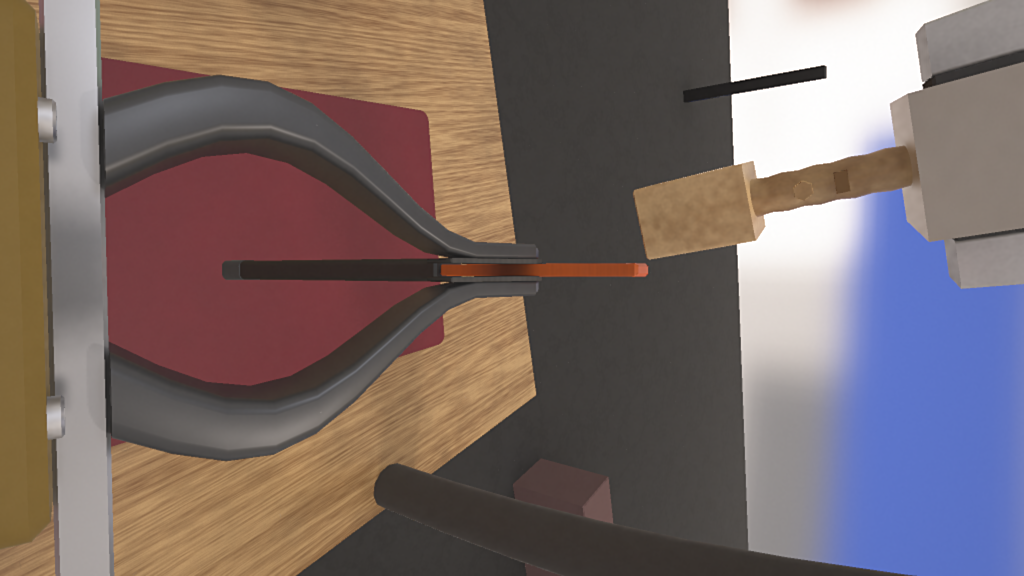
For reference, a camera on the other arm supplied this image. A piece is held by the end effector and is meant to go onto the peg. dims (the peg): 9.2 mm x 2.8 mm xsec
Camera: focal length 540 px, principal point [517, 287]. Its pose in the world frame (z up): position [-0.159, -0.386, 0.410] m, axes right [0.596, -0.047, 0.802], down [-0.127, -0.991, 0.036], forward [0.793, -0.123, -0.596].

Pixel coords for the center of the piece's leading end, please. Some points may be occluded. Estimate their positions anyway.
[653, 219]

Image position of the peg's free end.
[643, 269]

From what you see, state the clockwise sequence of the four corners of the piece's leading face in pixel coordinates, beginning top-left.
[631, 190], [658, 183], [671, 243], [646, 260]

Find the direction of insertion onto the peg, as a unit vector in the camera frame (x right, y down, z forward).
[-0.89, -0.01, 0.46]

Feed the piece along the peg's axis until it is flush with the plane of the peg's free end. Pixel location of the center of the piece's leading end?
[643, 219]

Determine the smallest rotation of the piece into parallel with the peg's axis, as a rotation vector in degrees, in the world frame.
[9, 3, -2]

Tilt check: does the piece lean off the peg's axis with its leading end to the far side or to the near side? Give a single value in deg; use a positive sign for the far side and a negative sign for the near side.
3

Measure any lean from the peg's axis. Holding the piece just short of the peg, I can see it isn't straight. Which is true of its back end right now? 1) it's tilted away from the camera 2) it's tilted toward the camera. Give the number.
2

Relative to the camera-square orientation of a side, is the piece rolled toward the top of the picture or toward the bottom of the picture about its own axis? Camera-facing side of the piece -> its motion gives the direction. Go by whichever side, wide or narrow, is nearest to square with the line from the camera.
Down

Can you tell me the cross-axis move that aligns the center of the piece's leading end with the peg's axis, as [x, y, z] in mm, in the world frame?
[-0.5, -10.5, 0.1]

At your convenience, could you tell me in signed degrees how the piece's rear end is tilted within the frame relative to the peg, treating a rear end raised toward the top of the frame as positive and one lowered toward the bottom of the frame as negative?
+9°

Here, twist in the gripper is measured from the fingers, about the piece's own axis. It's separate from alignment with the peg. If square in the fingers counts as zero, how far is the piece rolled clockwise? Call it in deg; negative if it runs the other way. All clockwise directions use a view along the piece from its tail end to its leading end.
0

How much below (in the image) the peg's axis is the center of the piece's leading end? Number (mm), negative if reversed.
-10

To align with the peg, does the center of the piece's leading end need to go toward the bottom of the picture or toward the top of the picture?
Down

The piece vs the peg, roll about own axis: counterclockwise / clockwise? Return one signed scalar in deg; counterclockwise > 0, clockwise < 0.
12

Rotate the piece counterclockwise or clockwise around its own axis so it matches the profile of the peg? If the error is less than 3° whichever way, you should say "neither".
Clockwise

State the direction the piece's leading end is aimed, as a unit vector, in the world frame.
[-0.11, -0.16, -0.98]

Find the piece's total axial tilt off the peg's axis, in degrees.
10°
